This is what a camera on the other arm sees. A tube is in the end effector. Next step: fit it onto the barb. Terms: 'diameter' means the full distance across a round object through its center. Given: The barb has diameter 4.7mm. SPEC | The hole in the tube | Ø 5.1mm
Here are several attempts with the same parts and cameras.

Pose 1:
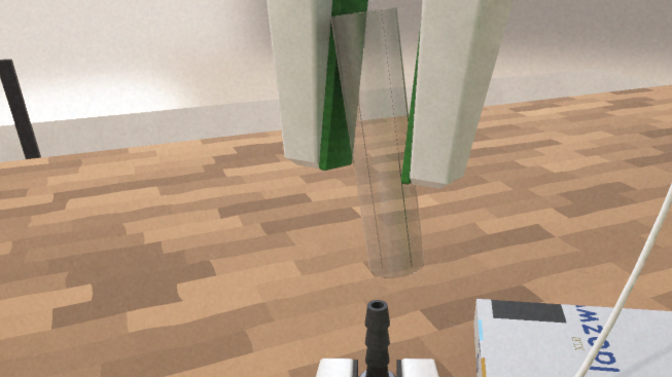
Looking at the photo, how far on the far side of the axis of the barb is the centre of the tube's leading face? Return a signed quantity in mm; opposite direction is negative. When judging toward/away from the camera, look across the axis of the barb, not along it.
-1.1

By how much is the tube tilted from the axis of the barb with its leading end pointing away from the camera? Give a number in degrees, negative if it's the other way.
-2

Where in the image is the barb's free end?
[377, 305]

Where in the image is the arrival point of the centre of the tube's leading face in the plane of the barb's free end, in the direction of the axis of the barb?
[396, 308]

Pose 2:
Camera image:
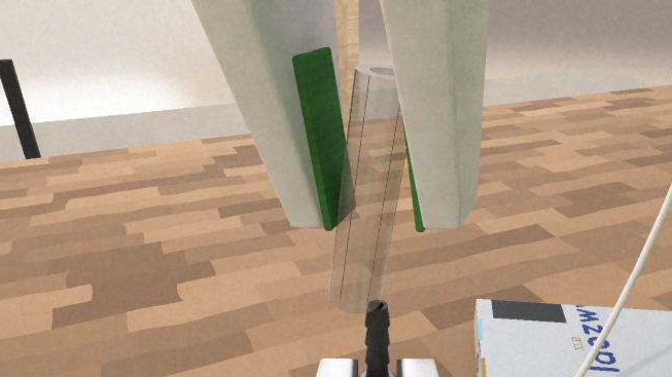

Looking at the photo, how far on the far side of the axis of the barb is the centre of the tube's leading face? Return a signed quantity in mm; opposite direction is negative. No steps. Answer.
0.9

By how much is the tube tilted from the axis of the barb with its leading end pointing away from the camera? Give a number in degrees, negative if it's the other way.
3

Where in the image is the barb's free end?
[377, 305]

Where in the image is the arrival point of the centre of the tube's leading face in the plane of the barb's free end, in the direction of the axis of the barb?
[354, 302]

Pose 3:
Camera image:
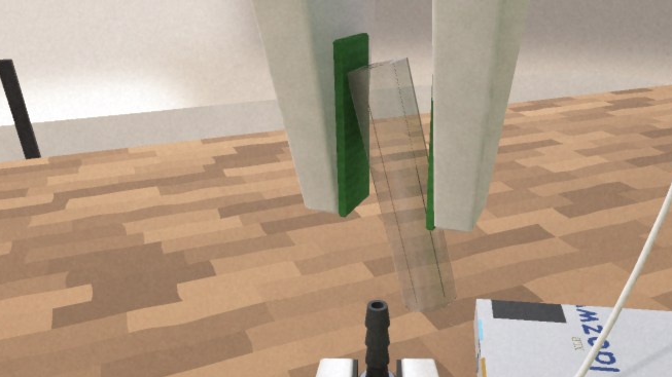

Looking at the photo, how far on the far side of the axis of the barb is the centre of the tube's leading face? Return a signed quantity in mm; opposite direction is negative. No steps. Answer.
-1.0

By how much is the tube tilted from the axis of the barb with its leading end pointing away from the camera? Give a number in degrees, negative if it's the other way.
-4

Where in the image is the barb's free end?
[377, 305]

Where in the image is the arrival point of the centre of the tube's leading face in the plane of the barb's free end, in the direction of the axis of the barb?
[430, 309]

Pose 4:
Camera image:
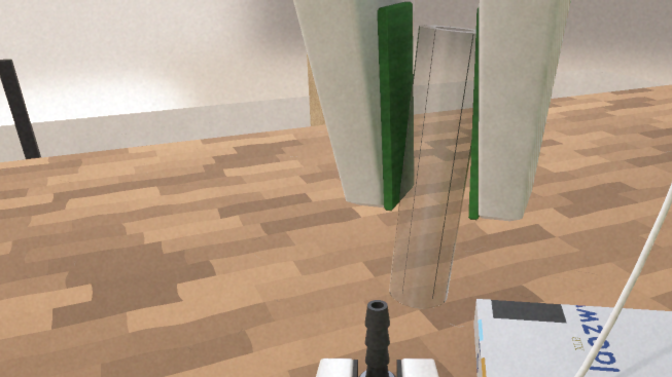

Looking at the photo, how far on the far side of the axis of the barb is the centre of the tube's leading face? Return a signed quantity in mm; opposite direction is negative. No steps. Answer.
-7.2

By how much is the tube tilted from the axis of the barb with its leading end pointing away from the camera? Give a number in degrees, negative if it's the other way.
-1

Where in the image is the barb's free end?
[377, 305]

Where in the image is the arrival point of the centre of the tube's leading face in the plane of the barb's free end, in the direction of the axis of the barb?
[416, 328]

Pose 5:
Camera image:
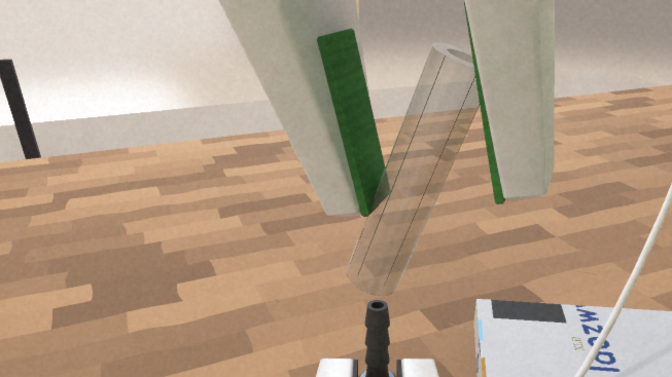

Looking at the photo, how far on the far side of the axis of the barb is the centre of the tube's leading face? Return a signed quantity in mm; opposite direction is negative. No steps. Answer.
0.3

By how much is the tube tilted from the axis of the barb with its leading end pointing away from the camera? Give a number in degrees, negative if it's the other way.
7

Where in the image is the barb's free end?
[377, 305]

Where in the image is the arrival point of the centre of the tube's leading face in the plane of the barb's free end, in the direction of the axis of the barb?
[371, 304]
